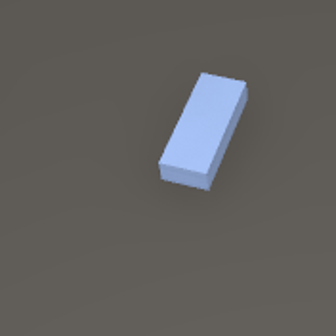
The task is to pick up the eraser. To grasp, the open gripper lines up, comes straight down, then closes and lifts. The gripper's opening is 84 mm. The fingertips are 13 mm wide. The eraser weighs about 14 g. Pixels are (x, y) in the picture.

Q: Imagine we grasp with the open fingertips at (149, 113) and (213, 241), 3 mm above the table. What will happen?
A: It slips out as the fingers close.
